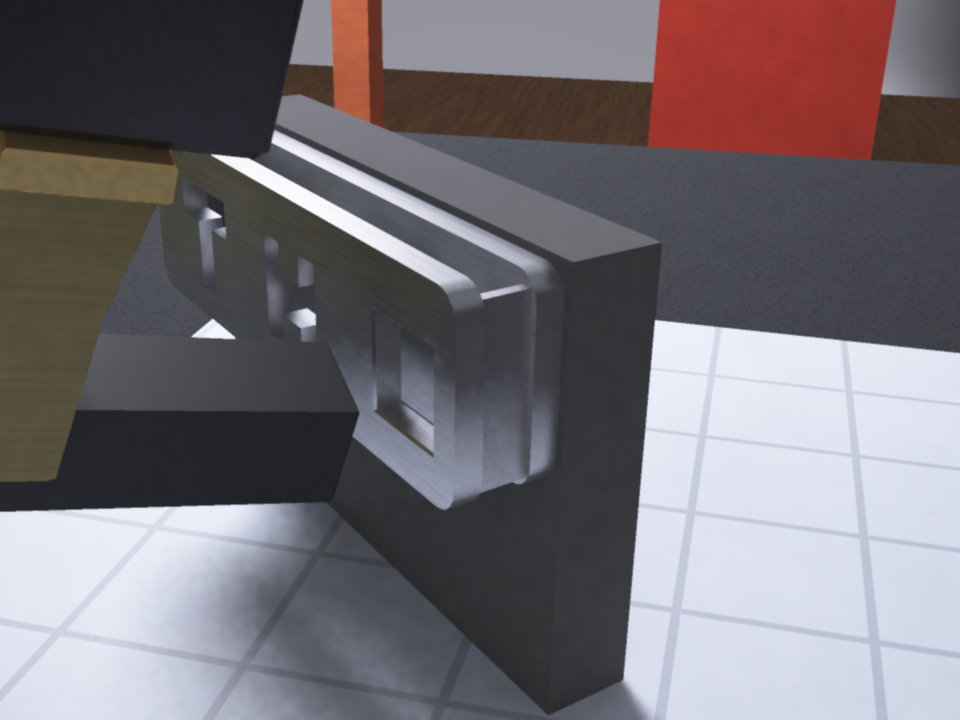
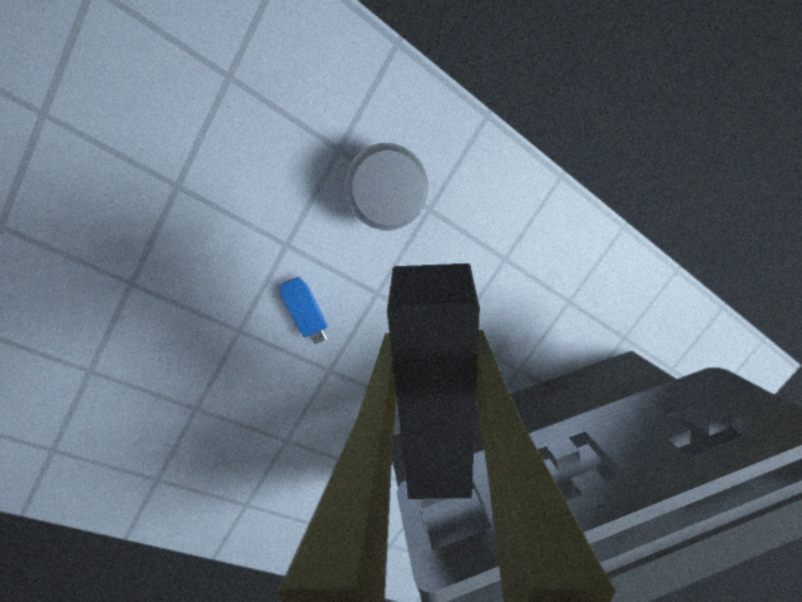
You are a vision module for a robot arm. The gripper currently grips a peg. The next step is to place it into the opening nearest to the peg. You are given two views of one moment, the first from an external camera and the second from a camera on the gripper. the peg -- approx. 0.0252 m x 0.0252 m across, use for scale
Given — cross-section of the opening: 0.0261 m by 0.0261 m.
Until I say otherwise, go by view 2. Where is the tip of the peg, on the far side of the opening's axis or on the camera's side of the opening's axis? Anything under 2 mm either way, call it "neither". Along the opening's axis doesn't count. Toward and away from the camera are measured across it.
far side
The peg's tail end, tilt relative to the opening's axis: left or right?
right
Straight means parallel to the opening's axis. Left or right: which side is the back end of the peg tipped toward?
Right
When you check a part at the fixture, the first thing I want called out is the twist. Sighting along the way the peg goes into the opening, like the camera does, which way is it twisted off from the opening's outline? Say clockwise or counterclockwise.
clockwise
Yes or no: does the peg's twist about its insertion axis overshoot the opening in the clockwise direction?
Yes
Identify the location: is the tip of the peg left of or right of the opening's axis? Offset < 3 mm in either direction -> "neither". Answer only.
neither
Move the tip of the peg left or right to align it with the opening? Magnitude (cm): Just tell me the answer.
0.0 cm
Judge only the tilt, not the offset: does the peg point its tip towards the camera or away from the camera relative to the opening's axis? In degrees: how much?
12° away
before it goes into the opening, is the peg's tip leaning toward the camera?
no
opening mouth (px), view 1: (401, 380)
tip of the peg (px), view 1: (331, 421)
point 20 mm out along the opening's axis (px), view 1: (323, 401)
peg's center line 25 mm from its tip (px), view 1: (220, 420)
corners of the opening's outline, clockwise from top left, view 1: (372, 309), (432, 348), (432, 454), (374, 409)
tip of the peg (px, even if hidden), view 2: (438, 471)
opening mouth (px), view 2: (452, 510)
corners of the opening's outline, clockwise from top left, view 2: (417, 497), (470, 477), (492, 525), (431, 549)
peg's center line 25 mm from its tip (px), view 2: (437, 432)
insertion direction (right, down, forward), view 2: [0.26, 0.89, 0.38]
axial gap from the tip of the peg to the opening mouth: 1.8 cm
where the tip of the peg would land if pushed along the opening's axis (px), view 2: (448, 501)
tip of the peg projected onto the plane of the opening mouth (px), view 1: (402, 401)
